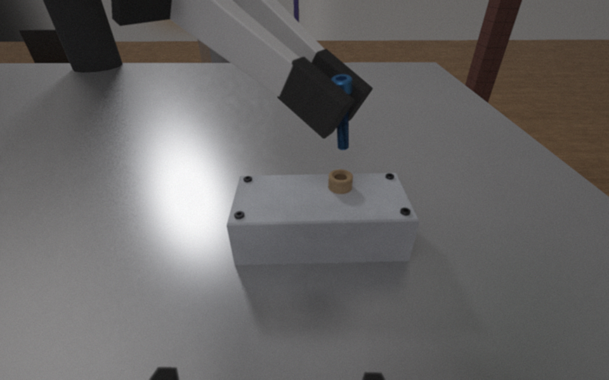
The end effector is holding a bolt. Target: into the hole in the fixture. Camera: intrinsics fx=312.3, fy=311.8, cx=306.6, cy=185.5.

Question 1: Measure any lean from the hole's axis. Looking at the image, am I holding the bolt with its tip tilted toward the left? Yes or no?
No
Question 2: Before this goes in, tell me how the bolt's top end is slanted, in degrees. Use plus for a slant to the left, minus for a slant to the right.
+4°
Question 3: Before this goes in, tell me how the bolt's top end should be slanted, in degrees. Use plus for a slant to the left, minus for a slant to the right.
-4°
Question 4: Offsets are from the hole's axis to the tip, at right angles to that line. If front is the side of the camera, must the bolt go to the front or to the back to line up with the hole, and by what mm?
To the front, 3 mm.
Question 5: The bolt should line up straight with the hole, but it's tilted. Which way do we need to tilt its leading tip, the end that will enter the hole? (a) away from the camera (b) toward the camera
b
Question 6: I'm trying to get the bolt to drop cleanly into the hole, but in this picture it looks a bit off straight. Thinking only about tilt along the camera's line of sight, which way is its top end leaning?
Toward the camera
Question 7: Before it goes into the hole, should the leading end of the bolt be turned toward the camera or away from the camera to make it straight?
toward
